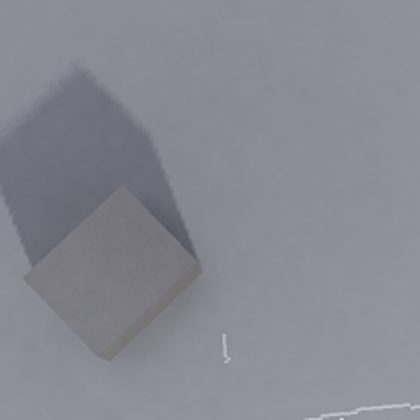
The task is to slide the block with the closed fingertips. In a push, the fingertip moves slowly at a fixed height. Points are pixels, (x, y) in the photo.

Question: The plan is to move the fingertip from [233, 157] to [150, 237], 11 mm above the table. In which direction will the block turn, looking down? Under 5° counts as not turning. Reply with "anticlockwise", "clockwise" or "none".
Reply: none
